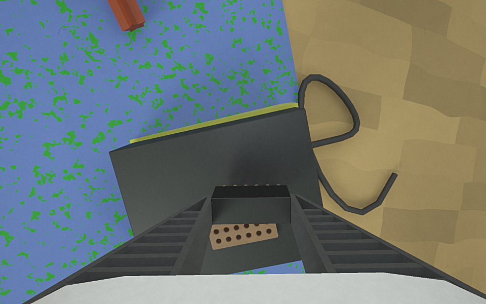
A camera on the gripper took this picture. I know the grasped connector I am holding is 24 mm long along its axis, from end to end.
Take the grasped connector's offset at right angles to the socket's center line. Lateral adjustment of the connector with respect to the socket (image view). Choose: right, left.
Left
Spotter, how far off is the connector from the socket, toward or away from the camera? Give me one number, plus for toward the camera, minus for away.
+21.0 mm
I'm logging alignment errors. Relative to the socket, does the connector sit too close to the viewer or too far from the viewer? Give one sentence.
It sits too close to the viewer.
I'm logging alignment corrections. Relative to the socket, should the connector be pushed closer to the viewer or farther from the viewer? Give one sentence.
It should be pushed farther from the viewer.
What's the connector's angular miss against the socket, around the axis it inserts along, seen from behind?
10.9 degrees clockwise
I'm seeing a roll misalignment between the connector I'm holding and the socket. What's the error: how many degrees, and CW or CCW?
10.9° CW
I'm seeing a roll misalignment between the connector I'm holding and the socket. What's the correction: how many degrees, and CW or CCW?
10.9° CCW
